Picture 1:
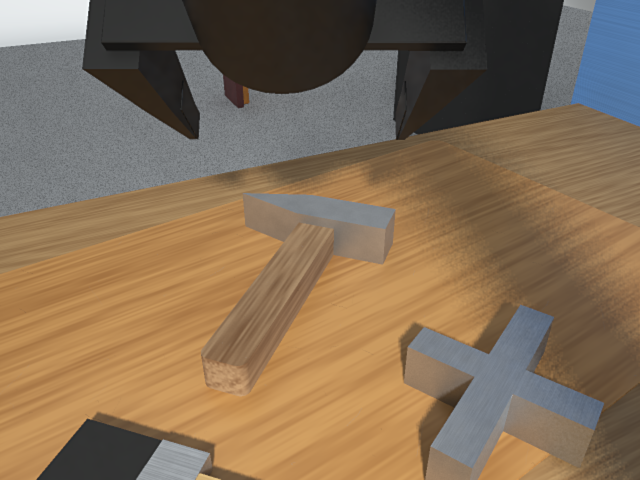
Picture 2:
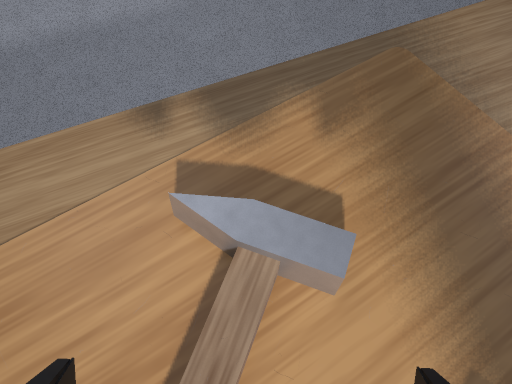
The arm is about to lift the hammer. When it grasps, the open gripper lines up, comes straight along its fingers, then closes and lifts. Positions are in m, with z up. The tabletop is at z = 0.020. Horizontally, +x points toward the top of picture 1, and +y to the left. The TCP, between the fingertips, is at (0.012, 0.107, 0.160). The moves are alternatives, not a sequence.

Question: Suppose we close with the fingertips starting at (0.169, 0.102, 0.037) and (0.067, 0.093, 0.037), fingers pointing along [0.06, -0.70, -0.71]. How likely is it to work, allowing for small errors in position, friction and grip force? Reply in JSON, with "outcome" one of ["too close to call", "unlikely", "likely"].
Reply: {"outcome": "unlikely"}

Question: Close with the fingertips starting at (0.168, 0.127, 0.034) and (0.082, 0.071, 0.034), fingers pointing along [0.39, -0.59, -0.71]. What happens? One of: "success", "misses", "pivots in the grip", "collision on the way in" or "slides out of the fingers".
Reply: slides out of the fingers

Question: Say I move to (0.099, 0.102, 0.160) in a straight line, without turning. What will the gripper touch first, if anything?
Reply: Nothing

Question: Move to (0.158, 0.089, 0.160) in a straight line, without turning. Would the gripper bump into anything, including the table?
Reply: No.

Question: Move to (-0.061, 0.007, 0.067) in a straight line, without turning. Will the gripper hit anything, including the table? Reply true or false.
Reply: false
